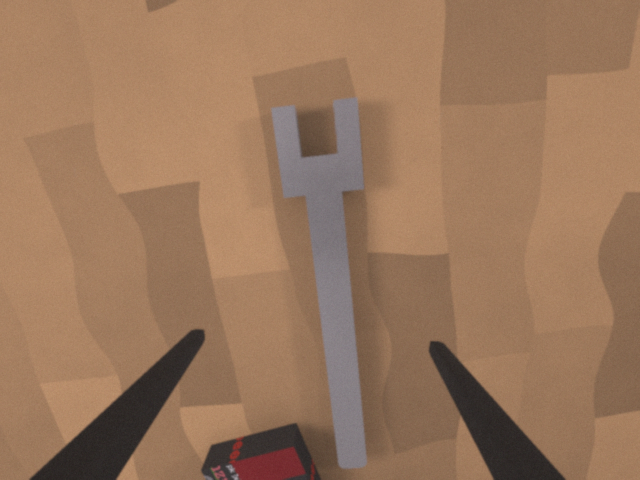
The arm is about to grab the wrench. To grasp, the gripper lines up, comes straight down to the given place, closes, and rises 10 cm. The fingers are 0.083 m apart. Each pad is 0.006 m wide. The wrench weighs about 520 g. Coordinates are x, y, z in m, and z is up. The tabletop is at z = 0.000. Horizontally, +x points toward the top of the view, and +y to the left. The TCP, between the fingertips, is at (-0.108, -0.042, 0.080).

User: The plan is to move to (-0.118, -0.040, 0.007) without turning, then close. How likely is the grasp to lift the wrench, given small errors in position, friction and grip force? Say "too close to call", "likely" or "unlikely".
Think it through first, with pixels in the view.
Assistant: Open fingertips: (249, 282) and (384, 289)
Their height above the table: 0.007 m
Way in: clear.
The fingers overlap it by 0.005 m from their tips.
Width at the pads: 0.020 m
Once gripped, the pads press on it about 10° from head-on.
Weight: about 520 g
Center of mass: (334, 294), 0.006 m horizontally from the middle of where it's gripped
The pads can hold that.
Answer: likely
